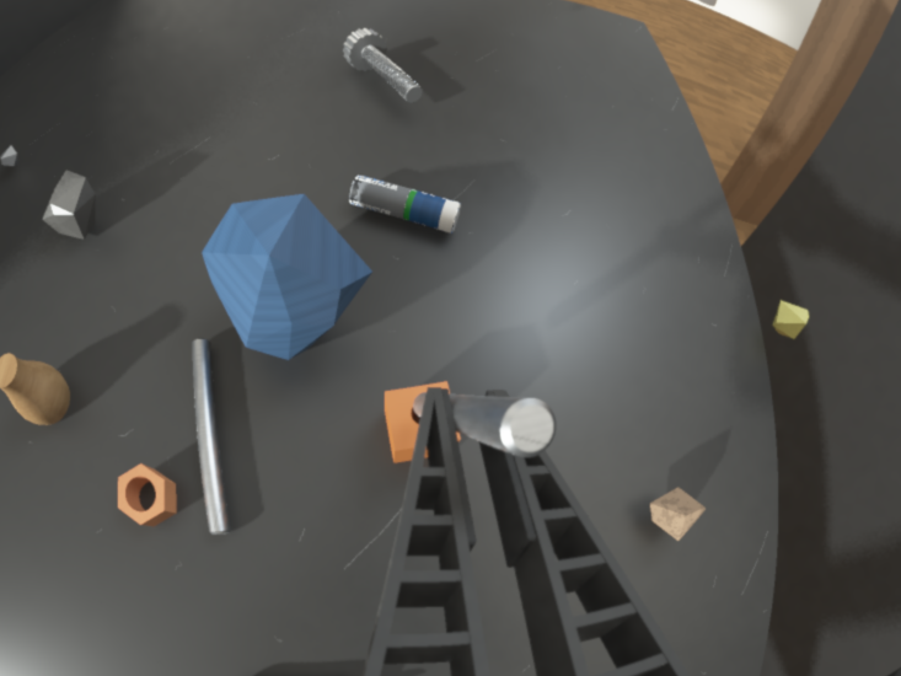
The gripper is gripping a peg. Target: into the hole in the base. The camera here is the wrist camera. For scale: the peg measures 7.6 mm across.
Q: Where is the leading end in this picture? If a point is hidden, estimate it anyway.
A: (425, 405)

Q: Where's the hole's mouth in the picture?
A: (423, 413)

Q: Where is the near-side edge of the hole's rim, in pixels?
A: (420, 424)

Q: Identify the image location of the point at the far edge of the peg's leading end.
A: (429, 395)

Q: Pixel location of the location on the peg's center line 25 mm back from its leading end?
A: (444, 409)

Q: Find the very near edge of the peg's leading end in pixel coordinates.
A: (422, 414)

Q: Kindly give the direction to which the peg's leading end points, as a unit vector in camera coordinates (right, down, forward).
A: [-0.11, 0.29, 0.95]

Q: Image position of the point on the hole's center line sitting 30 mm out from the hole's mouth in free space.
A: (432, 380)

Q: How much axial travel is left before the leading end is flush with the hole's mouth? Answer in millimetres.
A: 8.9 mm

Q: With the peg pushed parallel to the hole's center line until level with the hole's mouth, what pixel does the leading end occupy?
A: (423, 413)

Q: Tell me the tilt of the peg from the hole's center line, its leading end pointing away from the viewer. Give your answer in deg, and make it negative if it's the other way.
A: +17

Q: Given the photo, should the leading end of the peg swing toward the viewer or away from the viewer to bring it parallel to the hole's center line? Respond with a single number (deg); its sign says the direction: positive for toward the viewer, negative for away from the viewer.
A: +17

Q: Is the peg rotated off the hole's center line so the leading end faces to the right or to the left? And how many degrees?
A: 10 degrees left

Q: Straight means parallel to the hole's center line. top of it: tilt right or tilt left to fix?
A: left
